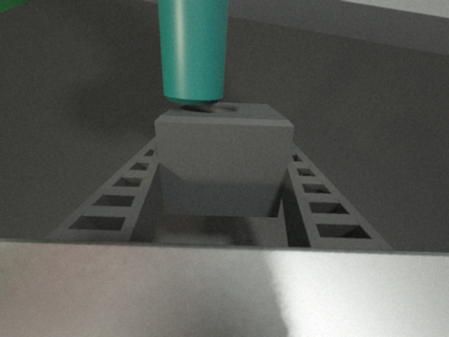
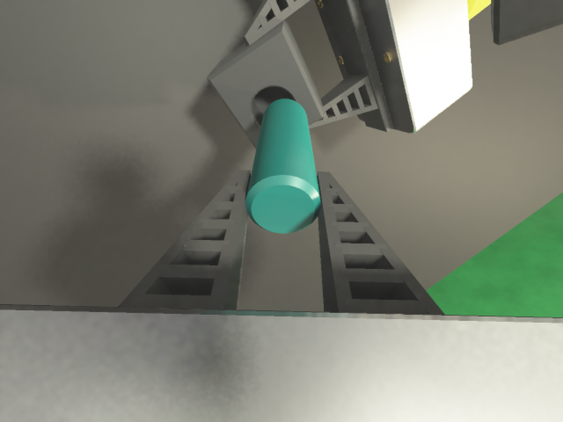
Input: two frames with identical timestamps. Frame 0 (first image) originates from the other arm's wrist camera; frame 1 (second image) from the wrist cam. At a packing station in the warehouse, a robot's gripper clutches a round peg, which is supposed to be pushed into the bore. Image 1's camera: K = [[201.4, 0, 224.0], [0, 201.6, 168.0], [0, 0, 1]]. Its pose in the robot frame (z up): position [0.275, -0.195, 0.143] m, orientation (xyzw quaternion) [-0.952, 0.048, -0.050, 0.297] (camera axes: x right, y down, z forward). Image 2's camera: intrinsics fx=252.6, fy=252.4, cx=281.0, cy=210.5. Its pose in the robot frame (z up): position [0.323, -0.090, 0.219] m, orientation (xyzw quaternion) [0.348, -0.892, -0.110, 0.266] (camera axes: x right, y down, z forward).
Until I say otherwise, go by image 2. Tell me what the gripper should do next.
Swing the round peg's rear end 2° farther from the camera, pivoting on its tip. Shift the round peg 6.3 mm left and 3.5 mm closer to the camera. Then guide it straight in.
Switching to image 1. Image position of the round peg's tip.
[194, 100]
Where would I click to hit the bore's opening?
[210, 107]
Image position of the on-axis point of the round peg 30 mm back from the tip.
[193, 9]
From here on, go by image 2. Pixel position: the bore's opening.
[273, 111]
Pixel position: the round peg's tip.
[284, 120]
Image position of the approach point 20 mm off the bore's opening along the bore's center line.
[271, 127]
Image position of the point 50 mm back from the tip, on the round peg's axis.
[283, 170]
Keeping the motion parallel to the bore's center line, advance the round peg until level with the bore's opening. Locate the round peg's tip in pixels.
[284, 118]
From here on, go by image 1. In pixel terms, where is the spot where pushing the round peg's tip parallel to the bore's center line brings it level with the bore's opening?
[194, 108]
